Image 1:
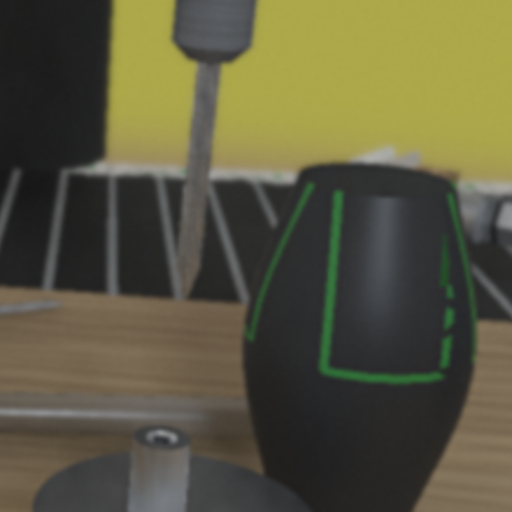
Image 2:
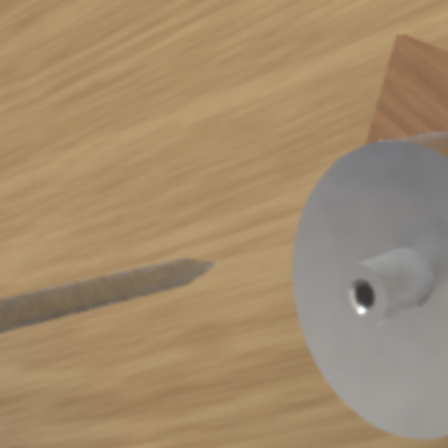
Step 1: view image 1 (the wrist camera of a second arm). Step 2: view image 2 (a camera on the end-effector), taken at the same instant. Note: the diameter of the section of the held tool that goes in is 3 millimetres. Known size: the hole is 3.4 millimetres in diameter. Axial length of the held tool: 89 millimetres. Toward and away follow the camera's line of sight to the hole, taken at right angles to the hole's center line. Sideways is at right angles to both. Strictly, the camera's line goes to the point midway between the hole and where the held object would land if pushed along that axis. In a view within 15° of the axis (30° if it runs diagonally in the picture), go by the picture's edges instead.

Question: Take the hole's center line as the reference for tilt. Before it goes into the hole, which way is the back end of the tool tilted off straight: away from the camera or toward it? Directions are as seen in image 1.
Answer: The back end is tilted 2° toward the camera.
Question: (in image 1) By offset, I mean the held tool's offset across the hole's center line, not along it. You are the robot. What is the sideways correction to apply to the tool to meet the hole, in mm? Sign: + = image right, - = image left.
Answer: -2 mm
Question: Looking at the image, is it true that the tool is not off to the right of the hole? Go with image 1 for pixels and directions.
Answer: No
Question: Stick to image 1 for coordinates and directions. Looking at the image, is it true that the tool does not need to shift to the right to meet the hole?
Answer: Yes
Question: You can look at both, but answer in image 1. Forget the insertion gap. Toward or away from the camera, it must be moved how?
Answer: Away from the camera
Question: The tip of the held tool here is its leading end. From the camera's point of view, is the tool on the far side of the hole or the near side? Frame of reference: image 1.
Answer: The near side
